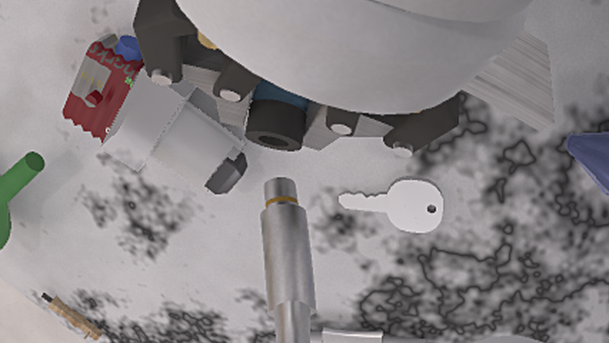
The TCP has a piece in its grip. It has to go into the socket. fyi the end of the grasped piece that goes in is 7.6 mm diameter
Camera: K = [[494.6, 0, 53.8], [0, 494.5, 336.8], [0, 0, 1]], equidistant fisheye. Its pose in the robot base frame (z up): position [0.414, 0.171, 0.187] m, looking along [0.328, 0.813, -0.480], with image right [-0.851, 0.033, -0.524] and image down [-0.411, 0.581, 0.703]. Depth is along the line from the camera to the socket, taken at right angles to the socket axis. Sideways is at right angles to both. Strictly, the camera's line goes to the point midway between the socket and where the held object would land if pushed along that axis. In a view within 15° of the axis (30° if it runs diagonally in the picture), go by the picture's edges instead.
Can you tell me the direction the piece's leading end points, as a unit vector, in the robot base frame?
[0.42, -0.42, -0.80]
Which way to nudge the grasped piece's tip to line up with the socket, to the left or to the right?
Left
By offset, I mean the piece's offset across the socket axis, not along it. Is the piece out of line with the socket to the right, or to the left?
right
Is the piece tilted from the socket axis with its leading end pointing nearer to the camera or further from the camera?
Further
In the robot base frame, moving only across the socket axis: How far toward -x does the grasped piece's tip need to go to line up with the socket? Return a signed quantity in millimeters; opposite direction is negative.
-3
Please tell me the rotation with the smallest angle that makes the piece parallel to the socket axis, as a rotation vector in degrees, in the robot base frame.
[-17, 10, -14]
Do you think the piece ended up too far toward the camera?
Yes
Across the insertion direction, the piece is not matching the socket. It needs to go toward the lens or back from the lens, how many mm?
Back from the lens, 8 mm.
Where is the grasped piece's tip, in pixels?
(279, 184)
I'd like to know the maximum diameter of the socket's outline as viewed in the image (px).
32 px
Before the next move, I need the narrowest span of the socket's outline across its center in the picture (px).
8 px
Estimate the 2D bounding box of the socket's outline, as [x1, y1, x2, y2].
[257, 135, 288, 146]
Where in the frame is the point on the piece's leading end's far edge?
(279, 192)
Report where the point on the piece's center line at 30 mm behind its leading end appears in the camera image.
(292, 313)
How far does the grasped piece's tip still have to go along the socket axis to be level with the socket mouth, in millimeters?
12 mm
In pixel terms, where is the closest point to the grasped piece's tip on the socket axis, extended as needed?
(264, 187)
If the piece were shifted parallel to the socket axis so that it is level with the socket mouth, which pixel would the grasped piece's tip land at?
(287, 135)
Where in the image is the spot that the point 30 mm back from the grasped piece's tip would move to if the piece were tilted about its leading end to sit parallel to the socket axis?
(251, 312)
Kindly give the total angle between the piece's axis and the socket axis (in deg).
24.1 deg
